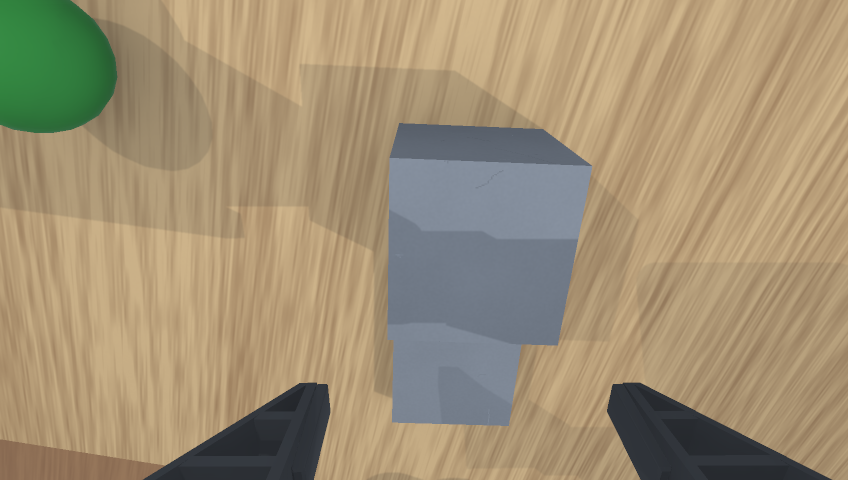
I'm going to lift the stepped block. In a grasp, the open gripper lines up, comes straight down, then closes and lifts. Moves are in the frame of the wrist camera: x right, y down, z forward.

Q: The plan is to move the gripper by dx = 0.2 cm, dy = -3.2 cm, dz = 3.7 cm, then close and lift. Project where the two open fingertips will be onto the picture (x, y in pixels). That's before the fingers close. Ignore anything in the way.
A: (363, 247) and (566, 247)

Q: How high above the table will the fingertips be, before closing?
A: 0.6 cm

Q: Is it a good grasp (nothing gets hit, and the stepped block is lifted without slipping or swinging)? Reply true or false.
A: true
